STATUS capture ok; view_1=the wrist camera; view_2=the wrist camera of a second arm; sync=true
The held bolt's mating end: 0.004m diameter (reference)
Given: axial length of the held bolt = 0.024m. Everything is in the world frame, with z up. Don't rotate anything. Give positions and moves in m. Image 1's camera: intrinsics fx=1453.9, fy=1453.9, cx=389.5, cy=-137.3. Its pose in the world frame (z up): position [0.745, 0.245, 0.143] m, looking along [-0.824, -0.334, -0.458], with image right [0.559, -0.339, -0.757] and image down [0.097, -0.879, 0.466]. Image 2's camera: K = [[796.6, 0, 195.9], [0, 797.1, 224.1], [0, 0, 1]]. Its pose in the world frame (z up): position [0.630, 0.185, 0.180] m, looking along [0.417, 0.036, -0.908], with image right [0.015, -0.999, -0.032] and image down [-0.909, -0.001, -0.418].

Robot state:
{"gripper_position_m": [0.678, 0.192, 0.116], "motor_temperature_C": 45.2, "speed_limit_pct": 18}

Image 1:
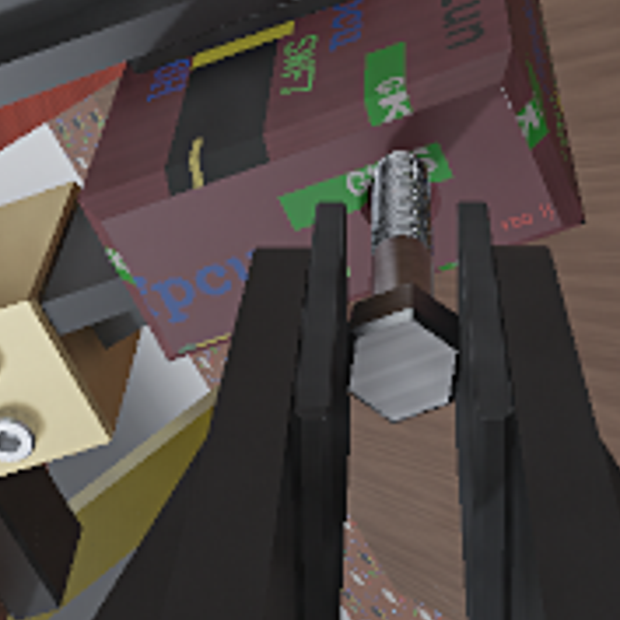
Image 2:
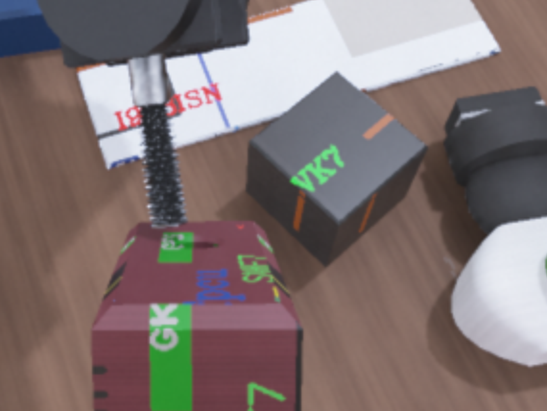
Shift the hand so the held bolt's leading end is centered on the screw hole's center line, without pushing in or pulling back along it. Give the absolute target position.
[0.677, 0.189, 0.117]

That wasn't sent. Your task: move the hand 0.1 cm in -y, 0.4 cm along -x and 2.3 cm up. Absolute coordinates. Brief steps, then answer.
Now at [0.678, 0.192, 0.116]
Move by [-0.004, -0.001, 0.023]
x: 0.678 - 0.004 = 0.674
y: 0.192 - 0.001 = 0.191
z: 0.116 + 0.023 = 0.139
Answer: [0.674, 0.191, 0.139]

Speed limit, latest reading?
18%
